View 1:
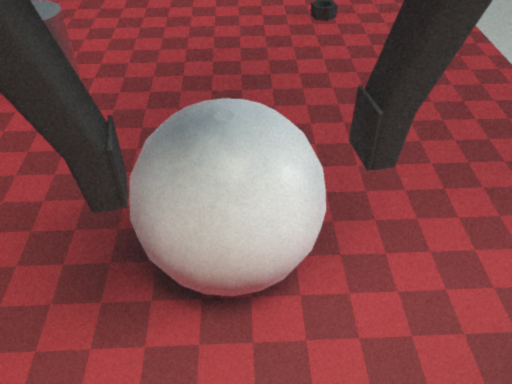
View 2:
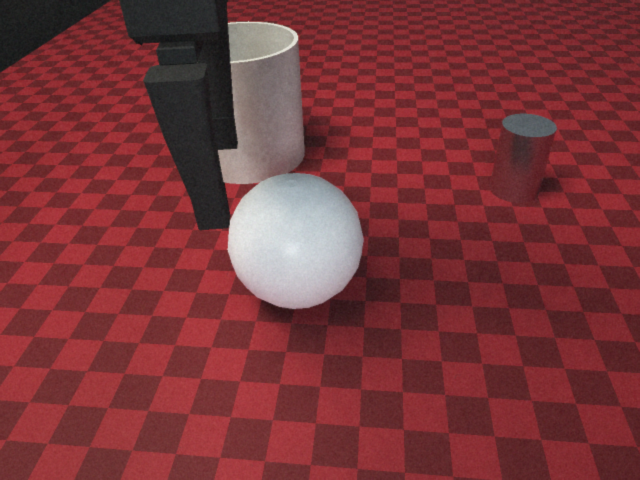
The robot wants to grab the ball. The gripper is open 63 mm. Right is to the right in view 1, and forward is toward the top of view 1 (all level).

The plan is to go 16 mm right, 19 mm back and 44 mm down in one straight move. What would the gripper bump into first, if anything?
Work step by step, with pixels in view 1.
Path of the gripper's tip: (246, 171) to (300, 322)
Height above the table: 79 mm to 35 mm
Nothing is in the way.
Answer: Nothing
